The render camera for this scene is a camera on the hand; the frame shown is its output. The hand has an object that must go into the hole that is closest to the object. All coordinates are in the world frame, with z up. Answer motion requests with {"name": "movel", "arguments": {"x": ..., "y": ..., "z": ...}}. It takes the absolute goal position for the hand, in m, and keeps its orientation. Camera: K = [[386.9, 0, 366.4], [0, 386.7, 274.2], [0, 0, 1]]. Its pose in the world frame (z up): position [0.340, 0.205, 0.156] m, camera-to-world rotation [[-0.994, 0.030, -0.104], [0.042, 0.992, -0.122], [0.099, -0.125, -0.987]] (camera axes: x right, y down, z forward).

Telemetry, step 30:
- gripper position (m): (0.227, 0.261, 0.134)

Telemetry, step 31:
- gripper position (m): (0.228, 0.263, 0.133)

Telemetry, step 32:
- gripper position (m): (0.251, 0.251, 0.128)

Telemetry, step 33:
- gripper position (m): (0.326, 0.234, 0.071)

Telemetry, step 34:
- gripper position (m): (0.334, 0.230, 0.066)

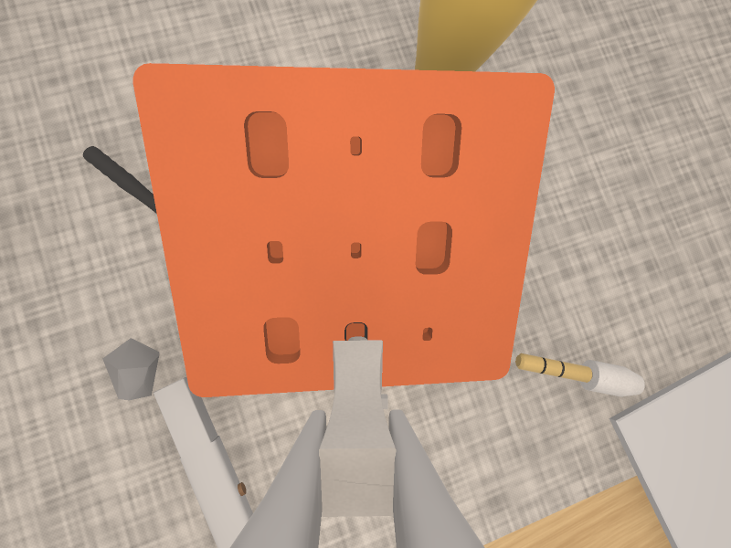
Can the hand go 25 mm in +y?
{"name": "movel", "arguments": {"x": 0.334, "y": 0.255, "z": 0.066}}

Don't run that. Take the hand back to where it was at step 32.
{"name": "movel", "arguments": {"x": 0.251, "y": 0.251, "z": 0.128}}
